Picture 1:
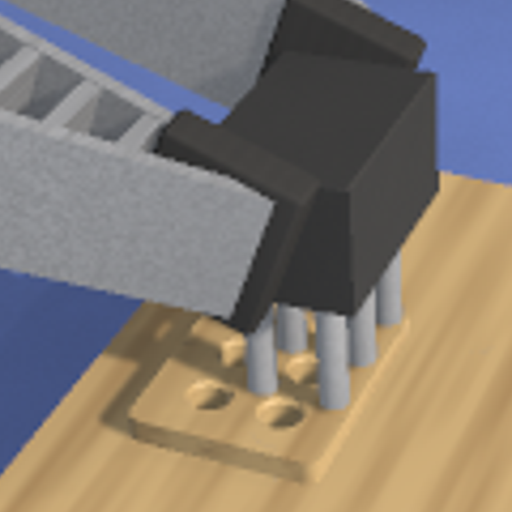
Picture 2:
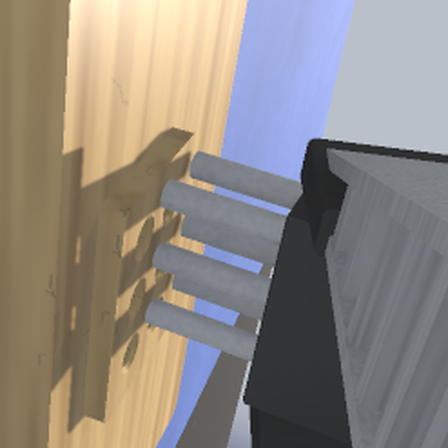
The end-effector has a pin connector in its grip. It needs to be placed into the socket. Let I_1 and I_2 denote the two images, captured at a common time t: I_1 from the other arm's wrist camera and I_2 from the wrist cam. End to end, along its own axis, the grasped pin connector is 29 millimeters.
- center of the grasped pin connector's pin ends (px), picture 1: [327, 351]
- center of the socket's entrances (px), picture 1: [274, 361]
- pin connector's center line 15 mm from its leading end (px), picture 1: [320, 232]
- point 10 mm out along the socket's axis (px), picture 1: [273, 283]
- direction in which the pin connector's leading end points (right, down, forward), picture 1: [0.03, 0.82, 0.57]
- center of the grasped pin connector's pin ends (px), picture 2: [172, 238]
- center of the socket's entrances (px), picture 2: [150, 280]
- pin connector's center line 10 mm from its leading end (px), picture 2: [252, 265]
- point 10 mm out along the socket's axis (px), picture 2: [233, 306]
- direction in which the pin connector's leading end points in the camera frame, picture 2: [-0.91, -0.33, 0.25]
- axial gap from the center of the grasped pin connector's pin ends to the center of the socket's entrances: 0.5 mm
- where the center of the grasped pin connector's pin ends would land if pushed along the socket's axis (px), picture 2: [168, 237]
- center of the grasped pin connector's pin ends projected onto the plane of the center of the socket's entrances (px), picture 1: [327, 354]
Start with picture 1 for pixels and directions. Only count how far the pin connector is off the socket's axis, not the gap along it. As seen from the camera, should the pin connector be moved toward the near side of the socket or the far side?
near
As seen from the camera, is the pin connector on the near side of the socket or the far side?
far
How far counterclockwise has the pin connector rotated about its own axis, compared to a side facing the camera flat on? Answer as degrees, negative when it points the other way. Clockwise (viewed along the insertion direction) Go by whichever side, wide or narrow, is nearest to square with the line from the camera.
-23
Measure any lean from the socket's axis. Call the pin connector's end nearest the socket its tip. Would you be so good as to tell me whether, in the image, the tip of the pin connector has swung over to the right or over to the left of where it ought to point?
It has swung 3° over to the right.
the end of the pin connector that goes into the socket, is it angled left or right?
right
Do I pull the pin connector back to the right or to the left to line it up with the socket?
left
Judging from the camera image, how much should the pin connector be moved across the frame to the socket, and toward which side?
5.6 mm toward the left
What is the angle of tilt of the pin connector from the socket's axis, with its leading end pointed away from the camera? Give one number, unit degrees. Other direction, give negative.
-1
